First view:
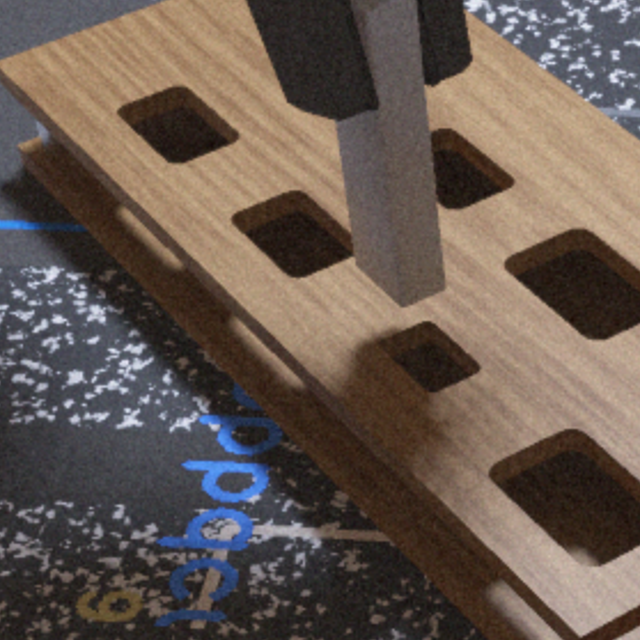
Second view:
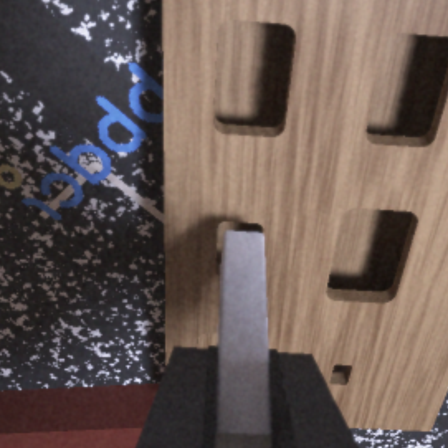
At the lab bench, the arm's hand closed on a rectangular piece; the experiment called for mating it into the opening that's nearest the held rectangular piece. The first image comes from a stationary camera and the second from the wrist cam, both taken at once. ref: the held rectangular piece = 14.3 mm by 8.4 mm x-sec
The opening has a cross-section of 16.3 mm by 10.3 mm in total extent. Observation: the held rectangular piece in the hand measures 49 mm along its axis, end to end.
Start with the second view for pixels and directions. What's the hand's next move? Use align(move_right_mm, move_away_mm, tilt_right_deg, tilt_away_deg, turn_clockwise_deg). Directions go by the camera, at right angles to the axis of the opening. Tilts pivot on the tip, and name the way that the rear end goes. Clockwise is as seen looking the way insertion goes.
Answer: align(-0.6, 6.7, 0, 0, 0)
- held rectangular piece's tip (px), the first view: (400, 275)
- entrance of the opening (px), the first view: (430, 356)
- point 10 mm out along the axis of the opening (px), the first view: (424, 304)
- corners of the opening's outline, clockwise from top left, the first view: (374, 342), (429, 318), (485, 369), (430, 395)
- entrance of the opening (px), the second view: (238, 251)
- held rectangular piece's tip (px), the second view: (241, 259)
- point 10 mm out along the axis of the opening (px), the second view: (238, 278)
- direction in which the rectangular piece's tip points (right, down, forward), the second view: [-0.01, -0.63, 0.78]
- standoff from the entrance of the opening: 11.4 mm
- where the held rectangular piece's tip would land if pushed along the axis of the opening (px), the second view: (241, 227)
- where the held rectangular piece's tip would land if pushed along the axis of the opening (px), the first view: (408, 334)
